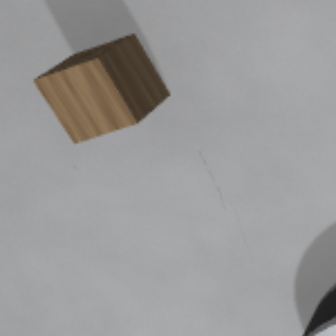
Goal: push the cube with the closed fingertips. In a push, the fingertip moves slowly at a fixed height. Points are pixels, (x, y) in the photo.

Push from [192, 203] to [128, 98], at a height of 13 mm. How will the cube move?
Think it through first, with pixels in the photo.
In the photo, it goes mostly up.
The center of mass is at [105, 87].
The push's line passes right of the center of mass.
Pushing up, right of the center of mass, turns it counterclockwise.
Answer: It slides, and turns counterclockwise by about 20° (seen from above).
